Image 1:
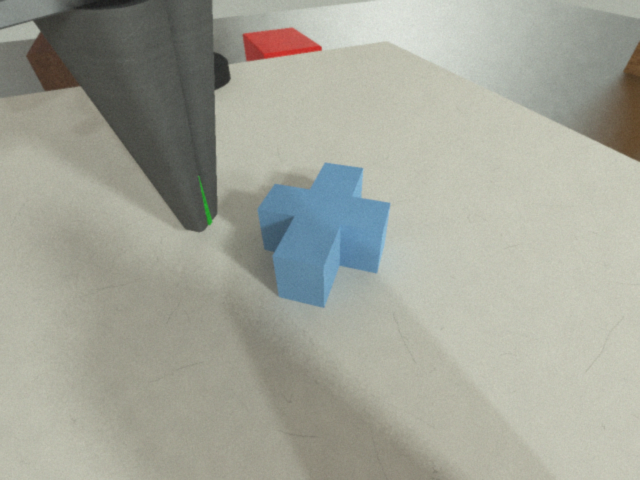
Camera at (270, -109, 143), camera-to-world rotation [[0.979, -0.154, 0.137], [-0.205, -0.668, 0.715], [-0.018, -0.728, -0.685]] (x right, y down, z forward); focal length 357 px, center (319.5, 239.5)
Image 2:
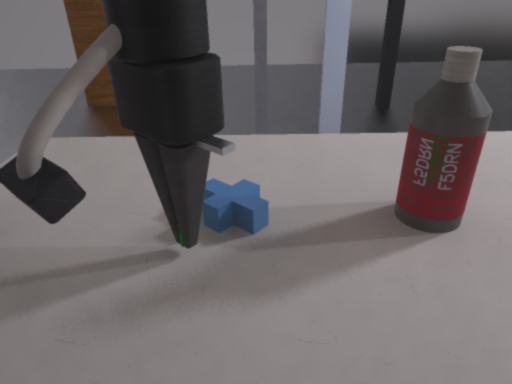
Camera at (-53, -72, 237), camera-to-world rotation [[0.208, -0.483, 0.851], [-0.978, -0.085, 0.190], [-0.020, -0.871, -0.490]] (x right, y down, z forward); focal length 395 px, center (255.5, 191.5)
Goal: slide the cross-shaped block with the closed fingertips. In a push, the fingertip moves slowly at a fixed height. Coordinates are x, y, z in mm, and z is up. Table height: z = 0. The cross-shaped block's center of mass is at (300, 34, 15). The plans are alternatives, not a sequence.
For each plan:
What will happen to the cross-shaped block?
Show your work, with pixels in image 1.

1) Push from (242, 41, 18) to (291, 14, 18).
Center of mass: (324, 227)
Path: (214, 230) to (315, 251)
Looking along the push, its line passes 22 mm right of the center of mass.
Pushing on the right turns it counterclockwise.
Answer: It slides, and turns counterclockwise by about 30° (seen from above).

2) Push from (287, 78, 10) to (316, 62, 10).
Center of mass: (324, 227)
Path: (289, 191) to (339, 199)
Looking along the push, its line passes 33 mm left of the center of mass.
Pushing on the left turns it clockwise.
Answer: It slides, and turns clockwise by about 25° (seen from above).

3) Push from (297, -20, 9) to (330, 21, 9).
Center of mass: (324, 227)
Path: (343, 315) to (383, 241)
Looking along the push, its line passes 31 mm right of the center of mass.
Pushing on the right turns it counterclockwise.
Answer: It slides, and turns counterclockwise by about 30° (seen from above).

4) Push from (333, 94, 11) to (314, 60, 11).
Center of mass: (324, 227)
Path: (352, 167) to (338, 200)
The line of the push goes through the center of mass.
That leaves almost no lever to turn it.
Answer: It slides along with almost no turn.

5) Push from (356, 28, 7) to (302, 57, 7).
Center of mass: (324, 227)
Path: (423, 230) to (320, 211)
Looking along the push, its line passes 22 mm right of the center of mass.
Pushing on the right turns it counterclockwise.
Answer: It slides, and turns counterclockwise by about 40° (seen from above).

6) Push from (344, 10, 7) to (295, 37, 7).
Center of mass: (324, 227)
Path: (416, 255) to (315, 235)
The line of the push goes through the center of mass.
That leaves almost no lever to turn it.
Answer: It slides along with almost no turn.
